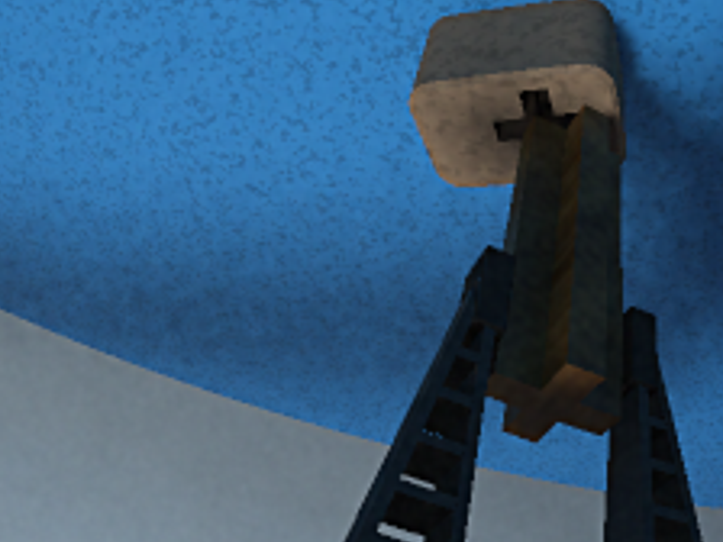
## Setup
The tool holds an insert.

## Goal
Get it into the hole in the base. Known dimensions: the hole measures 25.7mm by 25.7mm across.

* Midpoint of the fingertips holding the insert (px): (562, 297)
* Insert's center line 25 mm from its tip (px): (567, 205)
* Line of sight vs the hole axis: 43.1 deg
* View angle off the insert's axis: 34.7 deg
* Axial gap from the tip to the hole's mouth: 3 mm
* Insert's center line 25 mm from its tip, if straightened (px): (569, 218)
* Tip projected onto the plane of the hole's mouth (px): (572, 136)
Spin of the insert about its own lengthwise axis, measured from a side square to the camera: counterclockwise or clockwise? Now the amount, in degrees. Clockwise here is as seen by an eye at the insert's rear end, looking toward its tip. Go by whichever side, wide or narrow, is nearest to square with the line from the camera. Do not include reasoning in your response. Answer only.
25.2 deg clockwise
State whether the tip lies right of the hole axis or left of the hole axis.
Right
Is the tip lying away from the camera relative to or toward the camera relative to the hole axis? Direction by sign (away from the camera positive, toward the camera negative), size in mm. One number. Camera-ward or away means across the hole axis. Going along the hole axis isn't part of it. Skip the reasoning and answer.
3
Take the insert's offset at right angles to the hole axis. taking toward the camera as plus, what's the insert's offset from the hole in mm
-3 mm
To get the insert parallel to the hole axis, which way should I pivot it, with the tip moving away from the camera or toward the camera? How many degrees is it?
9.7 deg toward
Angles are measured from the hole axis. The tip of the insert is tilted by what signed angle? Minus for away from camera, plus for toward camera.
-9.7°
